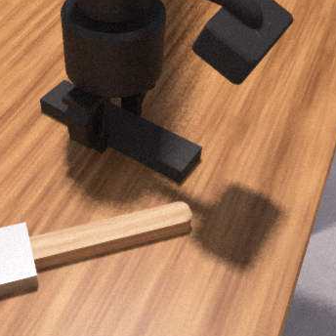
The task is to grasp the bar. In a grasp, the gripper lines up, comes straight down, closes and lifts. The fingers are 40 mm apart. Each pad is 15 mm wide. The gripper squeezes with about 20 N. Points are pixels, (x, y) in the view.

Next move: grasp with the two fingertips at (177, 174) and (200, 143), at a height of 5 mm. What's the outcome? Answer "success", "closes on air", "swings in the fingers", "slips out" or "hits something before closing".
hits something before closing
